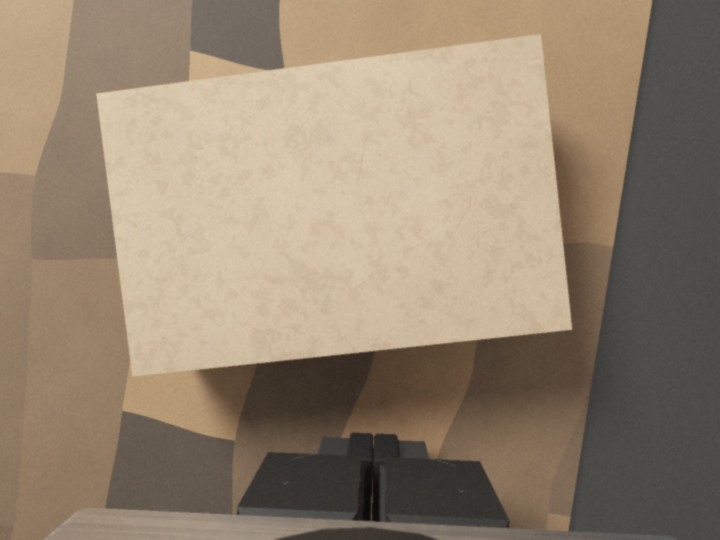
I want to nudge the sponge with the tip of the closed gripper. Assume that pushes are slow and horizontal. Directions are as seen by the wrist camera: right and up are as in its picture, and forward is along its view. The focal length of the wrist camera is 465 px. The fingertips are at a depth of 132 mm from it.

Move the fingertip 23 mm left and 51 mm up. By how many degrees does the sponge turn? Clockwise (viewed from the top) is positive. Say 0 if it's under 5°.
8

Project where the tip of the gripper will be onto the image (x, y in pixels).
(291, 293)

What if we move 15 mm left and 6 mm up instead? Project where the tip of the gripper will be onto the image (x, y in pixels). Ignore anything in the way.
(321, 448)
